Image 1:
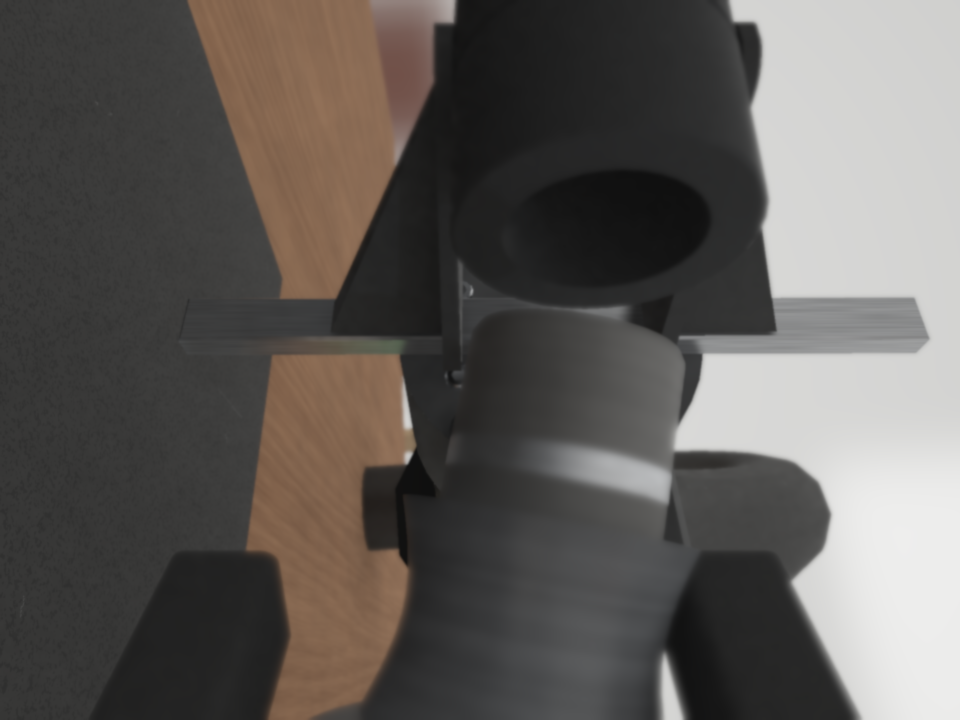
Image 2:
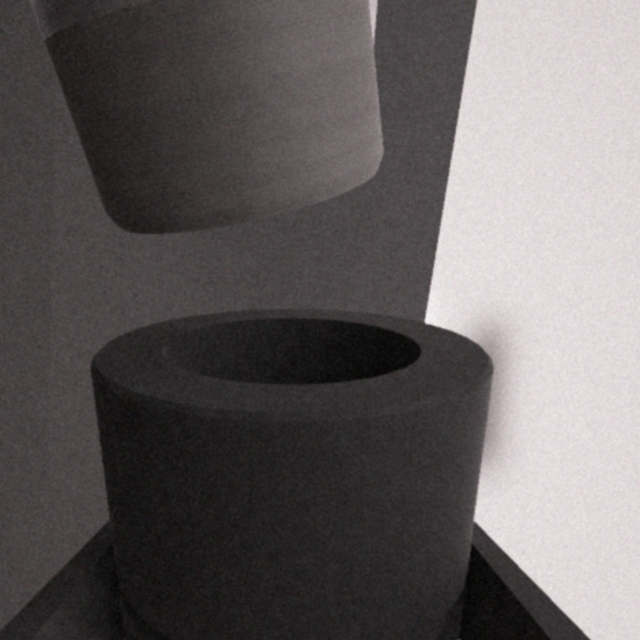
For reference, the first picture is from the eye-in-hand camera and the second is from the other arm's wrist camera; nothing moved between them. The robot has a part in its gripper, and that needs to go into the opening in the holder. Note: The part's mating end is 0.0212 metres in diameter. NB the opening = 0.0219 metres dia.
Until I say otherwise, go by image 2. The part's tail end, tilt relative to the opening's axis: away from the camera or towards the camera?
Towards
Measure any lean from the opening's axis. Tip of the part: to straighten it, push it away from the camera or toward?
Toward
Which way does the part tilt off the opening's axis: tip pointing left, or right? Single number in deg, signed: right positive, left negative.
11
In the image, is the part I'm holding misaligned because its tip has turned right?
Yes
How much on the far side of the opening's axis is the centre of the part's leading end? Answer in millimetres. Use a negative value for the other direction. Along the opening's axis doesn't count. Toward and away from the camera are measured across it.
-0.7
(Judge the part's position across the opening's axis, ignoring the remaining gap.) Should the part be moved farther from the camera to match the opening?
Yes
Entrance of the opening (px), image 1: (604, 235)
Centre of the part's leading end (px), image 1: (577, 343)
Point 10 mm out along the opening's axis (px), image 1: (612, 318)
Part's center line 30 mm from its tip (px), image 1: (526, 654)
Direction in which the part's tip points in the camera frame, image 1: [0.19, -0.96, 0.22]
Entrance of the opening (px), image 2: (292, 344)
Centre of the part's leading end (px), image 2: (246, 191)
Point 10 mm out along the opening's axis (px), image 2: (292, 223)
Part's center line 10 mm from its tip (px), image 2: (213, 40)
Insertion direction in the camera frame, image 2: [0.00, 0.94, 0.34]
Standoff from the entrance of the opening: 12.4 mm
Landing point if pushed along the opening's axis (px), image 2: (250, 346)
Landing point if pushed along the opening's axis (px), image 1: (570, 240)
